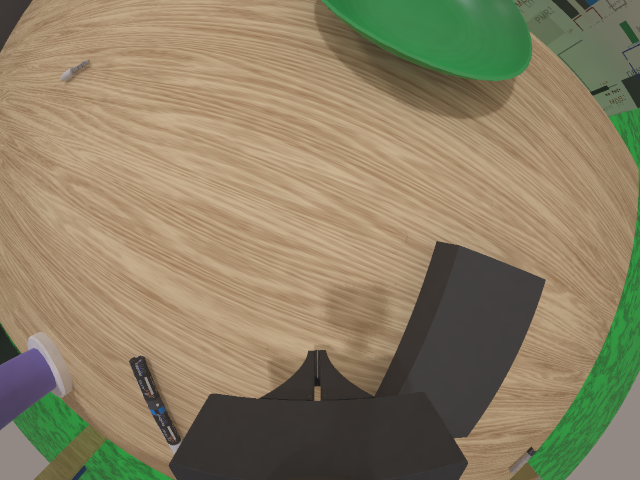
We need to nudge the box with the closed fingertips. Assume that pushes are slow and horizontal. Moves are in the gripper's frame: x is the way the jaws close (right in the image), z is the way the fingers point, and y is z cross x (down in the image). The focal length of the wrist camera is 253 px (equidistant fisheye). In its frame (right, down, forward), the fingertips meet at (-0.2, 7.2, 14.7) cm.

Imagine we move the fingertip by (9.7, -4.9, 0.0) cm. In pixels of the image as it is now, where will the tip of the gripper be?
(466, 274)

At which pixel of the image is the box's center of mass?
(460, 355)

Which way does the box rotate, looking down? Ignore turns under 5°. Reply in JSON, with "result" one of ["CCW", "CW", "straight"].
{"result": "CW"}

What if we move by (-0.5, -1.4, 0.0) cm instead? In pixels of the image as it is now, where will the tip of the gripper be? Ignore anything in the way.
(309, 335)
